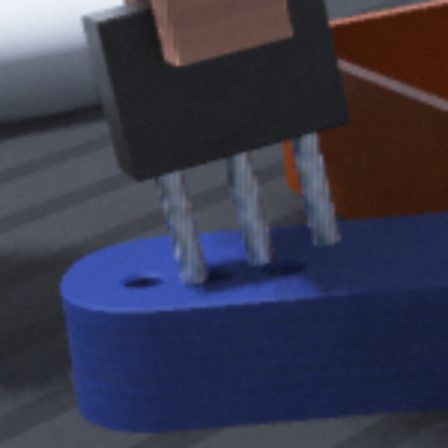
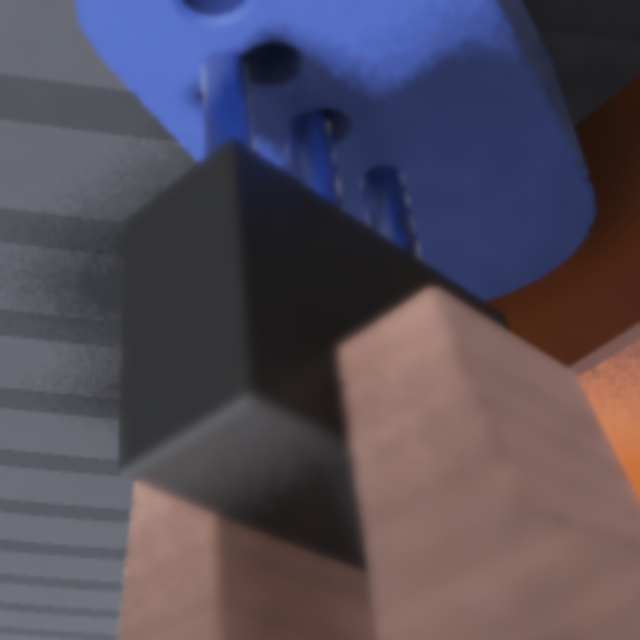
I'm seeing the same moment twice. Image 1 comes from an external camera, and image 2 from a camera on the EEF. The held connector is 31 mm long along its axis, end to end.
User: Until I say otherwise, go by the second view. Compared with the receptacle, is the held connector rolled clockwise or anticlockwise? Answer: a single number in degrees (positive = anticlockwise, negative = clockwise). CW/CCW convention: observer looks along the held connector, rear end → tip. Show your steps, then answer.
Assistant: Across its tip, its midline runs from (292, 139) to (321, 116)
Matched to the receptacle, that would run from (289, 136) to (325, 120)
So it's rolled about 17° anticlockwise
Answer: +17
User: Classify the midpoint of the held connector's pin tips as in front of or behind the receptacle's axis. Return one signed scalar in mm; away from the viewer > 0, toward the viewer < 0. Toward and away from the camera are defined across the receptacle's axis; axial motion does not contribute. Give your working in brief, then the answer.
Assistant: The second view: tip at (307, 128), receptacle at (271, 69)
The first view: tip at (261, 260), receptacle at (213, 274)
Let g be the gap along the axis, d the offset away from the second view's camera, and s the offset to the right in the second view
s ≈ 2.0 mm
In the second view it looks 4.4 mm out along the axis: 0.73 g + 0.68 d - 0.01 s = 4.4
In the first view it looks 0.9 mm out along the axis: 0.94 g - 0.15 d + 0.3 s = 0.9
Solving: g = 1.2 mm, d = 5.3 mm
Answer: +5.3
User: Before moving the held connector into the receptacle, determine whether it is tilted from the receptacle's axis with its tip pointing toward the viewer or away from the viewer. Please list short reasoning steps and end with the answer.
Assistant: If it were straight, the held connector would be seen about 50° from end-on
It's seen about 42° from end-on
Its rear end leans 50 - 42 = 8° toward the viewer, so its tip points away from the viewer
Answer: Away
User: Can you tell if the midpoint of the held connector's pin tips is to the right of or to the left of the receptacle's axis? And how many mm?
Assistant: Right, 2.0 mm
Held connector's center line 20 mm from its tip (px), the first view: (221, 90)
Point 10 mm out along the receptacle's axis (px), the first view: (204, 190)
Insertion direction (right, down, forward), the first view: [0.08, 0.92, 0.38]
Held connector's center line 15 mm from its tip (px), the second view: (330, 289)
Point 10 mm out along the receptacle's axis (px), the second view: (283, 186)
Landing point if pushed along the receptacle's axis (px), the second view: (305, 115)
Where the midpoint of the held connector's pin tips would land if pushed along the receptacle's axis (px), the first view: (262, 270)
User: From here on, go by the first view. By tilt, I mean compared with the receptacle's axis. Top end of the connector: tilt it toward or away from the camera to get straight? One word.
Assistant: toward
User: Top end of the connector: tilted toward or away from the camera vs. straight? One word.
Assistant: away
